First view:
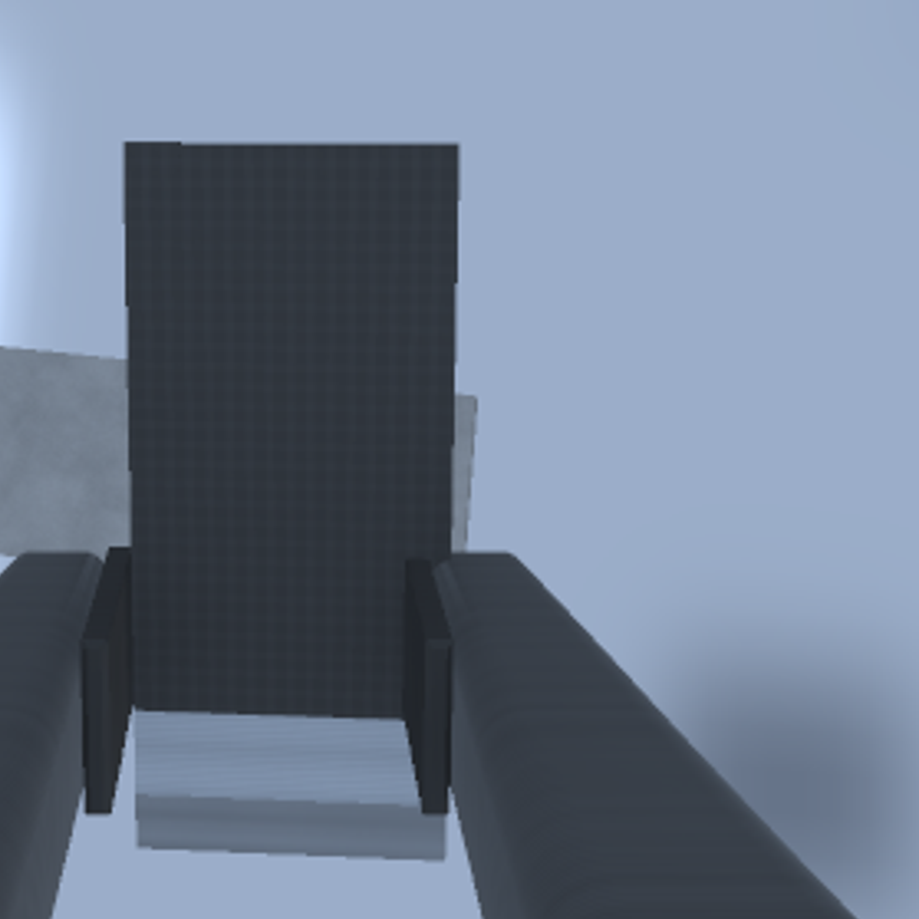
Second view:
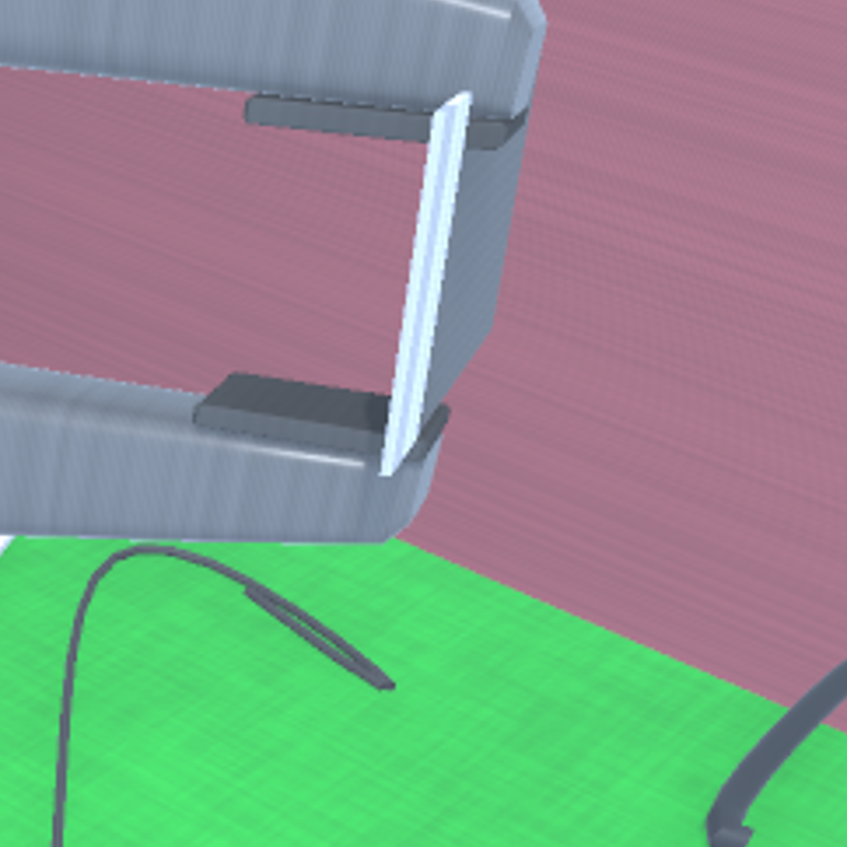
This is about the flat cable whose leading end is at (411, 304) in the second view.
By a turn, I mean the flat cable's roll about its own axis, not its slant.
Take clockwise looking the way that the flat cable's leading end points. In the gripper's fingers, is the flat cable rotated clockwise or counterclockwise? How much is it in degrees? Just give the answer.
clockwise, 5°
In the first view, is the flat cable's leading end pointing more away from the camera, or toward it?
away
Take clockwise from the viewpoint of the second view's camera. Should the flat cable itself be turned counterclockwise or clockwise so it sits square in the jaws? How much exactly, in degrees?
clockwise, 5°
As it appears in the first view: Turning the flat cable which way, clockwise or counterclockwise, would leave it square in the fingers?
counterclockwise
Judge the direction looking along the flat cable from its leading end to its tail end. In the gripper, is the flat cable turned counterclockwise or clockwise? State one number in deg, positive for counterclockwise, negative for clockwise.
+5
